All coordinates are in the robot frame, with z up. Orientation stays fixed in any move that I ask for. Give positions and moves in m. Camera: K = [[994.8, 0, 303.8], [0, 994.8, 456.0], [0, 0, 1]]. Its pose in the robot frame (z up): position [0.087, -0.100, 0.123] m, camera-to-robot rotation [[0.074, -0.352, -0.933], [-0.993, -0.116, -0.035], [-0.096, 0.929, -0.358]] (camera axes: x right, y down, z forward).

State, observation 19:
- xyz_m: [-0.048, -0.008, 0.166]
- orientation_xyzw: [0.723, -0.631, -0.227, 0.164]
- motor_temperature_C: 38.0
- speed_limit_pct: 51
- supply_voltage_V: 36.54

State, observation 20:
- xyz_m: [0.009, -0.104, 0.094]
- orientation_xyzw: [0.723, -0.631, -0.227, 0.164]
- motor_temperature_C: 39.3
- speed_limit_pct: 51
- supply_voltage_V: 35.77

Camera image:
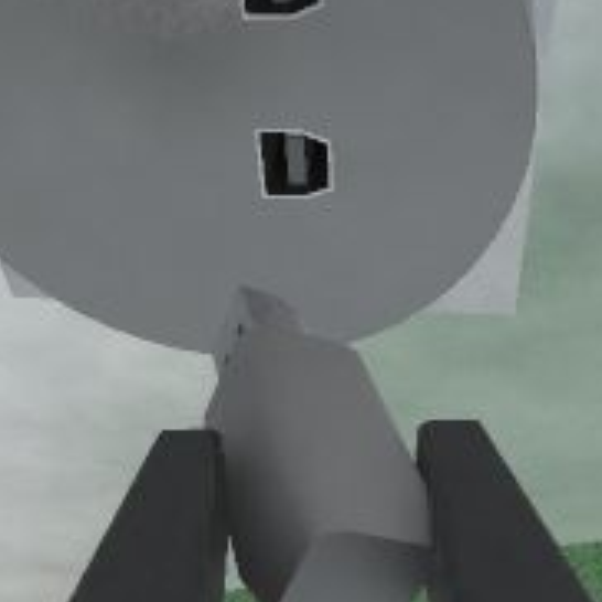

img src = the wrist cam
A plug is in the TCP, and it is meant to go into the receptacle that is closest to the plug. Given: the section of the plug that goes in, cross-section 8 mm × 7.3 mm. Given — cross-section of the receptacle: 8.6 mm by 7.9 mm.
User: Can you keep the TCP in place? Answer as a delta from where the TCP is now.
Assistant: [0.000, 0.000, 0.000]
